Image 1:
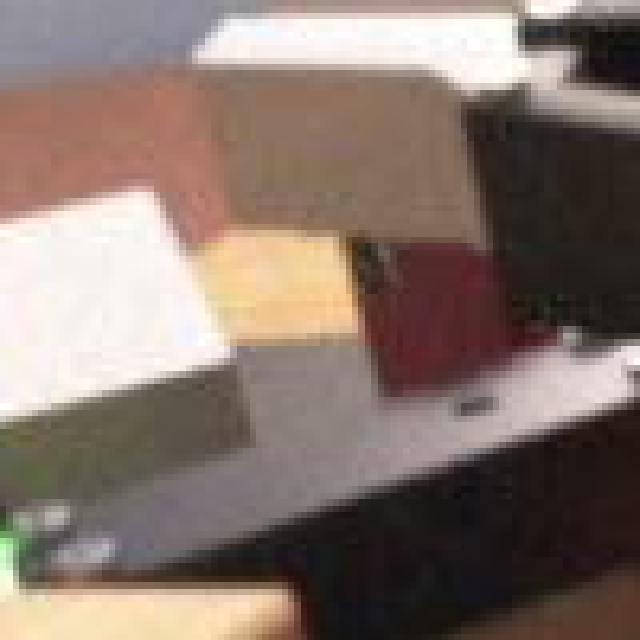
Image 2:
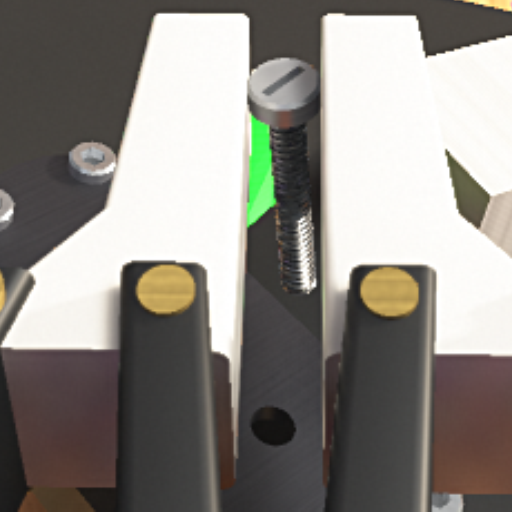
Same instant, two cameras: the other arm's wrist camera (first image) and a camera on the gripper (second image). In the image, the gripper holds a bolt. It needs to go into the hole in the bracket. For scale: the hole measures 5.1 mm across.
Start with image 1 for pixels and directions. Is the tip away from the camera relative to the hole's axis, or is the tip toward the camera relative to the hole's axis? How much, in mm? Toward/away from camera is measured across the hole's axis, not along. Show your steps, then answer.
Image 1: tip at (378, 288), hole at (475, 407)
Image 2: tip at (298, 282), hole at (273, 425)
Let g be the gap along the axis, d the offset away from image 1's camera, and s the offset to the right in image 1
s ≈ -6.6 mm
In image 1 it looks 14.6 mm out along the axis: 0.96 g + 0.29 d = 14.6
In image 2 it looks -1.6 mm across the axis (right is positive): 0.77 d + 0.64 s = -1.6
Solving: g = 14.2 mm, d = 3.4 mm
Answer: 3.4 mm away
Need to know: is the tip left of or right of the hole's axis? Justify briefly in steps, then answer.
Tip at (378, 288), hole at (475, 407)
Gap along the axis ≈ 14.3 mm
Pushed straight in, it lands at (411, 414)
Its miss has a component of 64.2 px left
Scale that way ≈ 9.77 px/mm
Offset = 64.2 / 9.77 = 6.6 mm
Answer: left
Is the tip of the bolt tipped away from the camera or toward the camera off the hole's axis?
away
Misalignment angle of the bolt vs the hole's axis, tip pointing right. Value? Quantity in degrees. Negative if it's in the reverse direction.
3
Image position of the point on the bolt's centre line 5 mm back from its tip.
(365, 248)
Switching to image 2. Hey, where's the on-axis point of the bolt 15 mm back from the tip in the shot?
(291, 183)
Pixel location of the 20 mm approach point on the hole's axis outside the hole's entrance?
(310, 296)
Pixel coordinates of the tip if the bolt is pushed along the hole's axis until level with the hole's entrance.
(273, 371)
